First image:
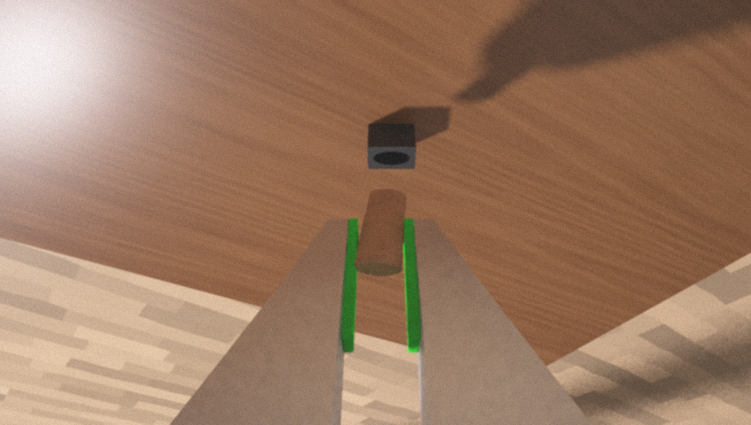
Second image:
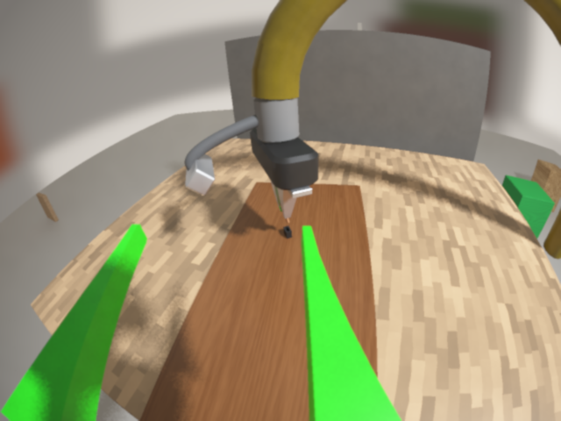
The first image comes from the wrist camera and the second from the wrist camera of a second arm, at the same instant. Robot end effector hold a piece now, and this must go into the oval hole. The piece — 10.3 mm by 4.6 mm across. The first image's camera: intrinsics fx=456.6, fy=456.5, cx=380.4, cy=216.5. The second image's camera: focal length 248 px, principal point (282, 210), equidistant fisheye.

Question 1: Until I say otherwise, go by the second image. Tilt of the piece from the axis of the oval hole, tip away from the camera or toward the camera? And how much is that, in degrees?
8° away

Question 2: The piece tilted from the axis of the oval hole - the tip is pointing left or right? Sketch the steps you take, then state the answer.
Tip at (287, 221)
10 mm back along its center line: (285, 215)
If it were straight, that would be at (287, 215)
The difference has a component of 1.5 px left
At about 0.75 px/mm, that's 1.5 / 0.75 = 2.0 mm
Its tail end leans asin(2.0 / 10) = 12° that way, so its tip points right
Answer: right

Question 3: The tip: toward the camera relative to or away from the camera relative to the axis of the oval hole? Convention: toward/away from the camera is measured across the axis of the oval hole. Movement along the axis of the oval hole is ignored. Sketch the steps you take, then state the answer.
The second image: tip at (287, 221), oval hole at (287, 229)
The first image: tip at (387, 195), oval hole at (391, 158)
Let g be the gap along the axis, d the offset away from the second image's camera, and s the offset to the right in the second image
s ≈ 1.0 mm
In the second image it looks 10.9 mm out along the axis: 0.78 g + 0.63 d = 10.9
In the first image it looks -1.4 mm across the axis (right is positive): 0.95 d - 0.32 s = -1.4
Solving: g = 14.9 mm, d = -1.1 mm
Answer: toward

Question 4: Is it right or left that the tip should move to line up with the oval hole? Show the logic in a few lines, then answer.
Tip at (287, 221), oval hole at (287, 229)
Gap along the axis ≈ 14.9 mm
Pushed straight in, it lands at (288, 229)
Its miss has a component of 0.7 px right
Scale that way ≈ 0.72 px/mm
Offset = 0.7 / 0.72 = 1.0 mm
Answer: left
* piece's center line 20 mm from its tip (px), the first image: (381, 239)
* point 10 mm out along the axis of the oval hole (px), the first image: (392, 181)
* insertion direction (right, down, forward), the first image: [0.00, -0.73, 0.69]
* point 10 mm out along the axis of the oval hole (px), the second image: (287, 223)
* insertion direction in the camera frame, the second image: [0.07, 0.82, 0.57]
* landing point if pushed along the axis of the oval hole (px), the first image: (386, 159)
